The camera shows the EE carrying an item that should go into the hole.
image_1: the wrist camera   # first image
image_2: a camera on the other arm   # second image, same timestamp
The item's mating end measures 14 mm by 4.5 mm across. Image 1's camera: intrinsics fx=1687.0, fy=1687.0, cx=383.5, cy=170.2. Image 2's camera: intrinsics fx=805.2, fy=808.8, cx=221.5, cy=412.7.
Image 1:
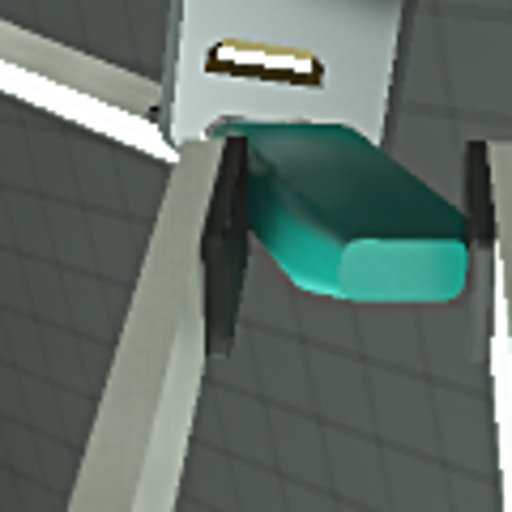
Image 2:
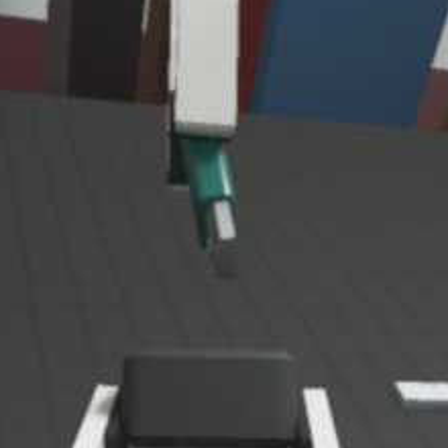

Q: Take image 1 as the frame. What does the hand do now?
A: Swing the item's tail end 17.2 deg left and 12.3 deg away from the camera, pivoting on its tip. Move the item 1.4 mm left and 0.8 mm towards the camera. Then guide it straight in.

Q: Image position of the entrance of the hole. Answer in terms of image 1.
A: [265, 62]

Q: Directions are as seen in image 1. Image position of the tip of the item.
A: [262, 136]

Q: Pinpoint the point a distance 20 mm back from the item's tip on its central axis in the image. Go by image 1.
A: [313, 185]

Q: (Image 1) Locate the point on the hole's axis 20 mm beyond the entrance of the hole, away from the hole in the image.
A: [251, 125]

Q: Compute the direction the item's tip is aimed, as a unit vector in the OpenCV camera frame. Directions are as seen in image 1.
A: [-0.32, -0.26, 0.91]

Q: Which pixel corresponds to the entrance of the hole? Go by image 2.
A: [217, 360]

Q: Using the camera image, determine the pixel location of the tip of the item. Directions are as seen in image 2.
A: [224, 260]

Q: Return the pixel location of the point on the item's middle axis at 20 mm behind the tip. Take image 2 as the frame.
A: [208, 183]

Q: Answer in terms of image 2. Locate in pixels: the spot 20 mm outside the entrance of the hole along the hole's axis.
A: [219, 260]

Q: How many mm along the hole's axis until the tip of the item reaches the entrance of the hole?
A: 20.4 mm

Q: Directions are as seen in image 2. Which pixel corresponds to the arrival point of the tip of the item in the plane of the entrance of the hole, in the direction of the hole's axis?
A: [222, 361]

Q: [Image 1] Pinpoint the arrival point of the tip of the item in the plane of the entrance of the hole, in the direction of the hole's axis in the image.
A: [275, 70]
